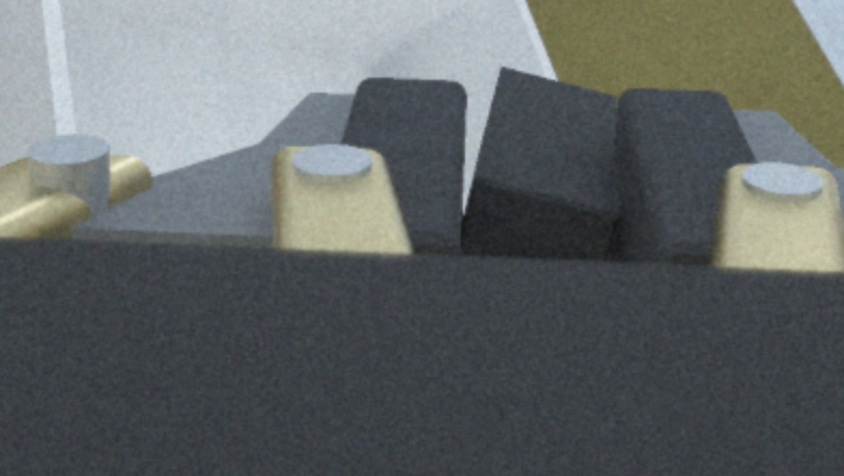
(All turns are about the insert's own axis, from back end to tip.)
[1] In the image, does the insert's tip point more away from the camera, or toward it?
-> Away

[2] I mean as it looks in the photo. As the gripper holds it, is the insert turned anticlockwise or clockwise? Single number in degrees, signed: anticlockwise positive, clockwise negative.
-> -12

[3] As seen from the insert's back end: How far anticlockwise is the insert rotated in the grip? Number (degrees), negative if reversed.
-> -12

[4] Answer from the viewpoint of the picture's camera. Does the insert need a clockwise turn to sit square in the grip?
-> No
